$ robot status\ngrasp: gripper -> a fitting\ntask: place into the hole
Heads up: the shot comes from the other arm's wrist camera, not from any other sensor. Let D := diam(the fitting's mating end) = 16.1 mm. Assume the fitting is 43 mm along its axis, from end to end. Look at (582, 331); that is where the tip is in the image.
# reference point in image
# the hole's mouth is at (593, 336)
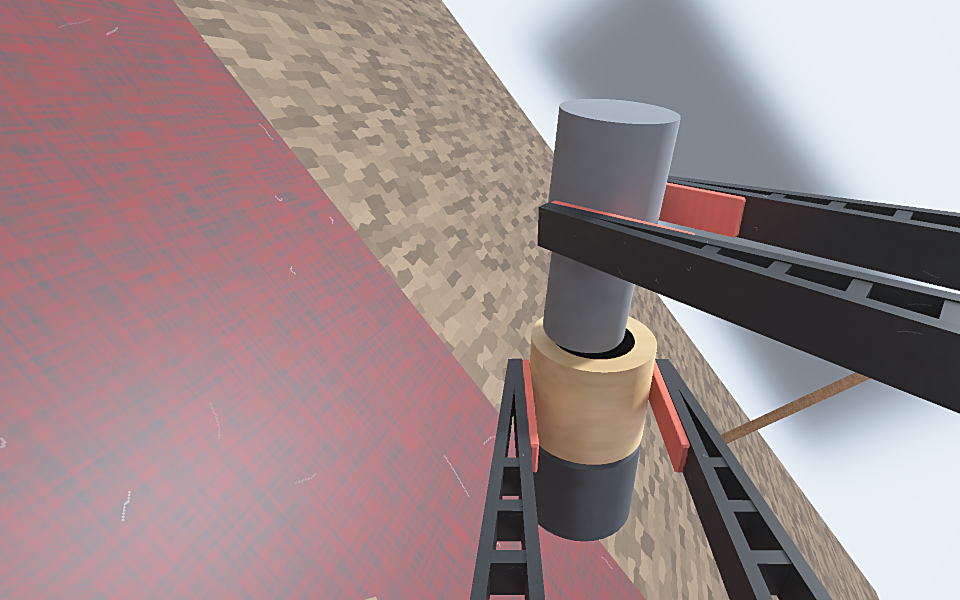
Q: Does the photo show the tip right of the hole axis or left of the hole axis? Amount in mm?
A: 2.1 mm left
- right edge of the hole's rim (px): (635, 341)
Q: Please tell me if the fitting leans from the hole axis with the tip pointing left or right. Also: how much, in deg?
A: 3° left
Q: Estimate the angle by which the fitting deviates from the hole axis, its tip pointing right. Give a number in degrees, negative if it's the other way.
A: -3
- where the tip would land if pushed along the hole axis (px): (582, 336)
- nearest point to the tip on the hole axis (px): (593, 332)
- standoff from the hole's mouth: 1.1 mm
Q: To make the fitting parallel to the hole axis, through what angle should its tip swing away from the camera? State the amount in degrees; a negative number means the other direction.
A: -1
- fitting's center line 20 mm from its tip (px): (597, 238)
